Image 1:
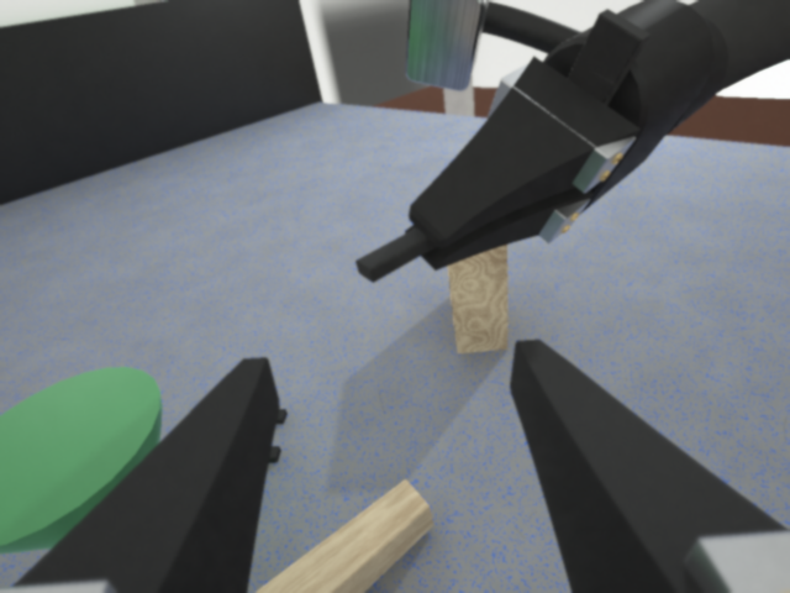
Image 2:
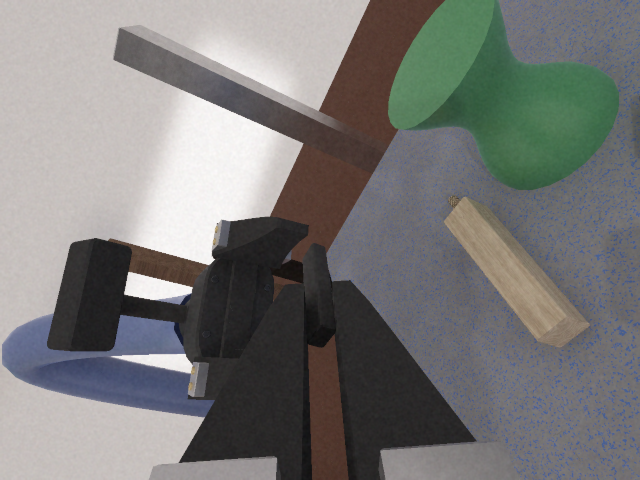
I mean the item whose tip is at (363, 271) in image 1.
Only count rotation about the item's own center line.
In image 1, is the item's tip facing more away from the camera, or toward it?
toward

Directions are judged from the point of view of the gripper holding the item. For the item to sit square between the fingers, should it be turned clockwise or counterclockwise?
counterclockwise

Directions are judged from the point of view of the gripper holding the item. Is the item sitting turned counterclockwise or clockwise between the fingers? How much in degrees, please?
clockwise, 29°

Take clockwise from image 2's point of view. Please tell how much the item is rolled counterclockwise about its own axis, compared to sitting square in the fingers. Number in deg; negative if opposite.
-29

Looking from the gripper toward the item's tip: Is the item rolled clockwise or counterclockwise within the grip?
clockwise
